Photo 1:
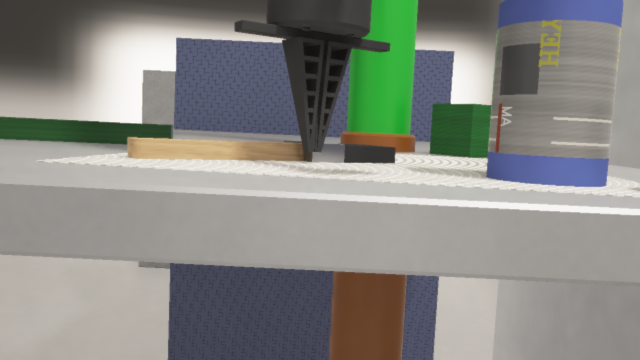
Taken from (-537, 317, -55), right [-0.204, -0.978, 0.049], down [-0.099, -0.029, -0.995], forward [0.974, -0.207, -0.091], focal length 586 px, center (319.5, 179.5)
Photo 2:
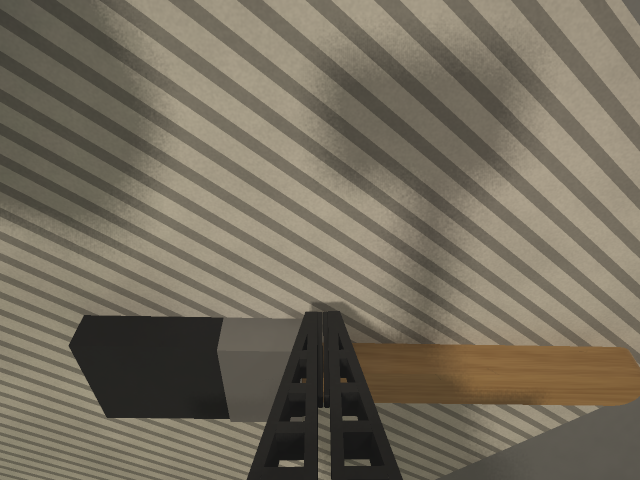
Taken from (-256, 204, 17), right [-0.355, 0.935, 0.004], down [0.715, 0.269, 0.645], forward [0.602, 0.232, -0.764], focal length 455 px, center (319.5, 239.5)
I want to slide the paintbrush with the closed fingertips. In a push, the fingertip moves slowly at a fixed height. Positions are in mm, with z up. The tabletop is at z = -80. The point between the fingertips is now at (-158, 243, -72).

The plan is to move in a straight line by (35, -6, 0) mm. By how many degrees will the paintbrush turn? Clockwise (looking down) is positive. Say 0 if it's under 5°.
-14

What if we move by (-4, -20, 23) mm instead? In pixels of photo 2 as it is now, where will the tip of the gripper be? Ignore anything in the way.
(254, 361)
